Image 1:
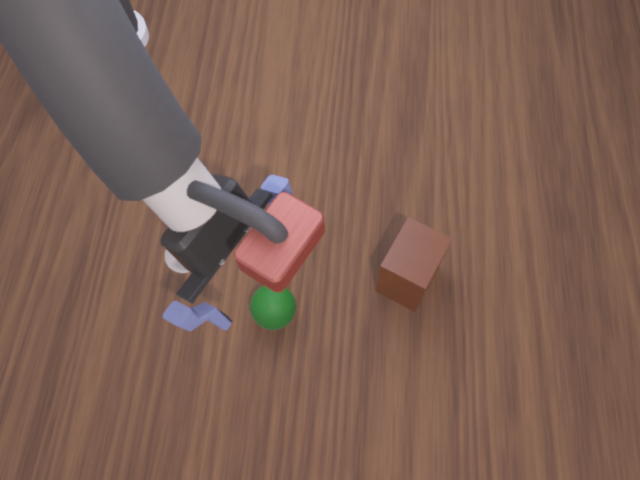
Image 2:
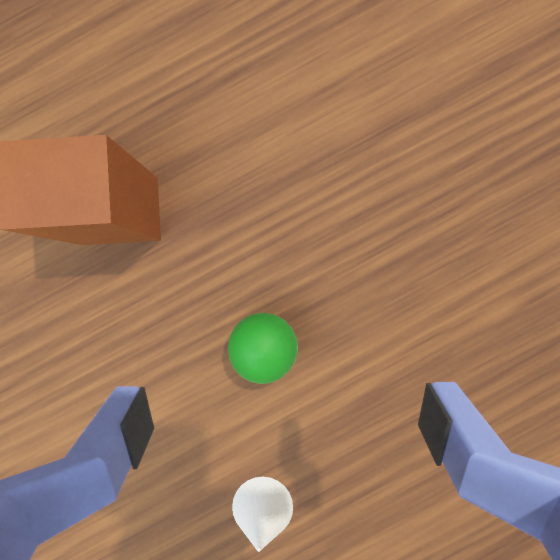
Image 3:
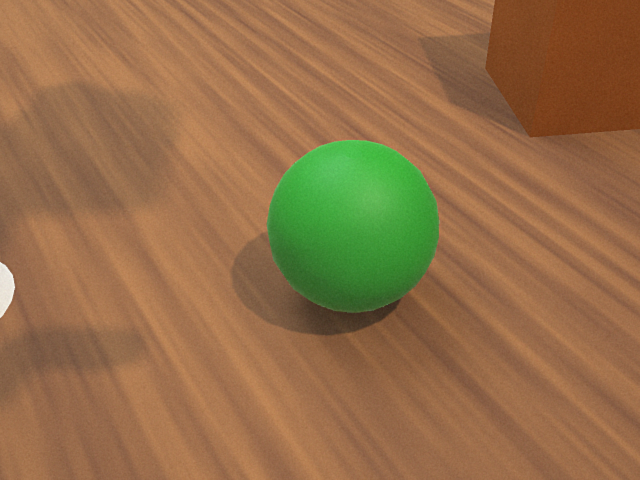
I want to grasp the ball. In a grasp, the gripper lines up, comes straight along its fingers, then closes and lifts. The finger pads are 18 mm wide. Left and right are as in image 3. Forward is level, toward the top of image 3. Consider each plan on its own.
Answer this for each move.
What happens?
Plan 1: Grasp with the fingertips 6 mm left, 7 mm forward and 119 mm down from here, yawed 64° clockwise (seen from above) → It slips out of the fingers as they lift.
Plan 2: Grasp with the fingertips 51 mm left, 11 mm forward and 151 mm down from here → The fingers miss it, and close on air.
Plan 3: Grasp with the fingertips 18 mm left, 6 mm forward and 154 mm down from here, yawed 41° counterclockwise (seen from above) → It's held firmly, and lifts cleanly.
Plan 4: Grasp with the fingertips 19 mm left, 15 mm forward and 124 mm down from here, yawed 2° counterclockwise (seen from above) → It slips out of the fingers as they lift.
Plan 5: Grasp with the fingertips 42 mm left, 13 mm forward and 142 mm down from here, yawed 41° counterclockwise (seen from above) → A finger catches its edge, and pushes it aside.
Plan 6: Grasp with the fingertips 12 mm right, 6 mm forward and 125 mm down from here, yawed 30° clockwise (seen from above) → It slips out as the fingers close.
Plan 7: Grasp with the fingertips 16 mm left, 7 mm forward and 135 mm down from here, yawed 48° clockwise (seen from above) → It's held firmly, and lifts cleanly.
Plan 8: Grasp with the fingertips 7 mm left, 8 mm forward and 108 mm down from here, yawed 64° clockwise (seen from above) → The fingers miss it, and close on air.
